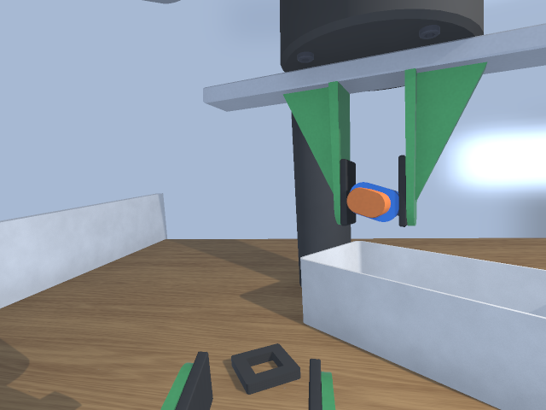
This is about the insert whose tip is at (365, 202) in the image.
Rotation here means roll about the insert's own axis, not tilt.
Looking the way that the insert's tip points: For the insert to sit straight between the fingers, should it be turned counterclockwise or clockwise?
clockwise
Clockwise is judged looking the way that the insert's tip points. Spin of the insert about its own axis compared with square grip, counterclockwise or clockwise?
counterclockwise
